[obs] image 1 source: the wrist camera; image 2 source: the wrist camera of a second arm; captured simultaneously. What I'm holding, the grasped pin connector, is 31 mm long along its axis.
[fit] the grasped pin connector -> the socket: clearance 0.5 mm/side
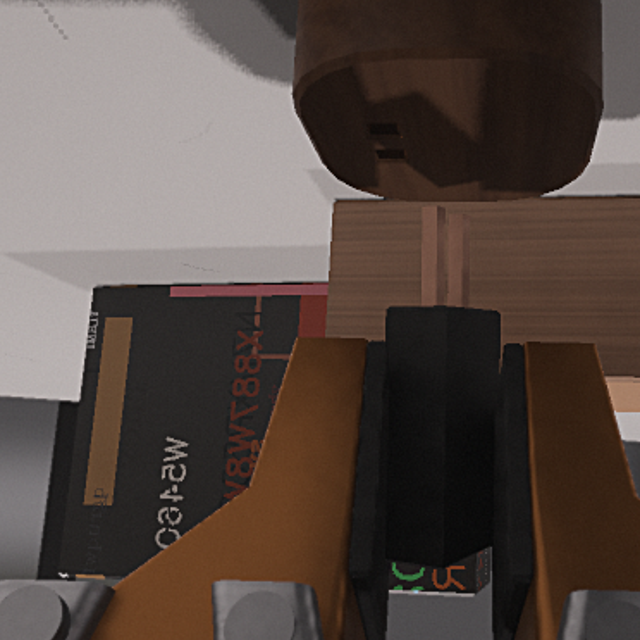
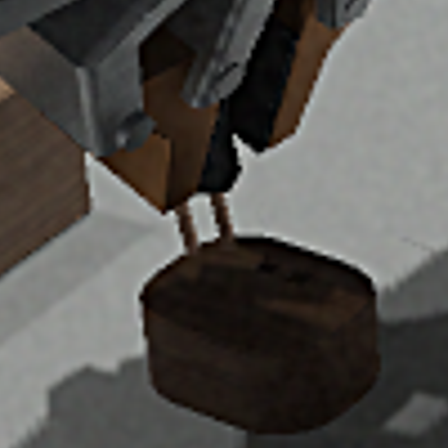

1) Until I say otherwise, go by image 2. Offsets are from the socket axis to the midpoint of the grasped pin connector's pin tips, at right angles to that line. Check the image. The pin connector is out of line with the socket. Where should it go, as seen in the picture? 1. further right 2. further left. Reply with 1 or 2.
1

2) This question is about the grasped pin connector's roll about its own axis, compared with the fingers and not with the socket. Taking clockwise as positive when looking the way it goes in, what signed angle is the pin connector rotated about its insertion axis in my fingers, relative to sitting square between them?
-28°

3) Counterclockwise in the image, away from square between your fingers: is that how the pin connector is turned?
Yes

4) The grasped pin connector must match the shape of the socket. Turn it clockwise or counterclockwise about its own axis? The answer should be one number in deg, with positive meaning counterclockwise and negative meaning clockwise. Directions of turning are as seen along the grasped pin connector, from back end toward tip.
-24

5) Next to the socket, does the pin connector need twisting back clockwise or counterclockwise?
clockwise

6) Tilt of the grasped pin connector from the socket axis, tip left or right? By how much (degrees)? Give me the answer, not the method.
8° right

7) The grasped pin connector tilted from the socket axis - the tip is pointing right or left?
Right

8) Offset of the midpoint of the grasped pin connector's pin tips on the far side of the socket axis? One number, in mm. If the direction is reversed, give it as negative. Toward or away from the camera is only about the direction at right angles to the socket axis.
1

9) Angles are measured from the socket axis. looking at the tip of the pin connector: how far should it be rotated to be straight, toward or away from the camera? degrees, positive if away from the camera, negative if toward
+7°

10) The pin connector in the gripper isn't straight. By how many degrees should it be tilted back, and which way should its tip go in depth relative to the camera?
7°, tip away from the camera
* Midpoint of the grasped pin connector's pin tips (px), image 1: (447, 211)
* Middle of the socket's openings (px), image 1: (386, 144)
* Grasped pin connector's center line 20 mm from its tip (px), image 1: (444, 428)
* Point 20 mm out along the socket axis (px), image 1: (376, 376)
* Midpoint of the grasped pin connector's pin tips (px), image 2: (211, 250)
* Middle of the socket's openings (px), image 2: (283, 271)
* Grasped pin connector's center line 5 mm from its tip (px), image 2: (202, 215)
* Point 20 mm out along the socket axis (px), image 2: (271, 134)
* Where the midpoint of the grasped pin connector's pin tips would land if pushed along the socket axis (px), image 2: (214, 272)
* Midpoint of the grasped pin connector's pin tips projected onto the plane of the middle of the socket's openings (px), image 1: (447, 177)
